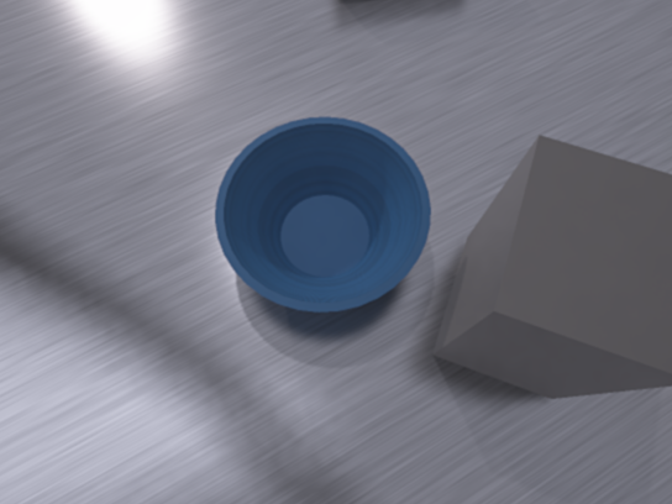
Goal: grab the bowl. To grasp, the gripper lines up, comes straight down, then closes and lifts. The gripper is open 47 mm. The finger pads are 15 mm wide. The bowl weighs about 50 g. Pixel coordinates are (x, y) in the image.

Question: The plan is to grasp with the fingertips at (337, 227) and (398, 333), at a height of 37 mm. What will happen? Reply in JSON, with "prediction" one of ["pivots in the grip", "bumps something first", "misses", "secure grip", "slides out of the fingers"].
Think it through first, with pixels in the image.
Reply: Way in: clear.
Between the pads: nothing. They close 3 mm short of it.
Answer: {"prediction": "misses"}
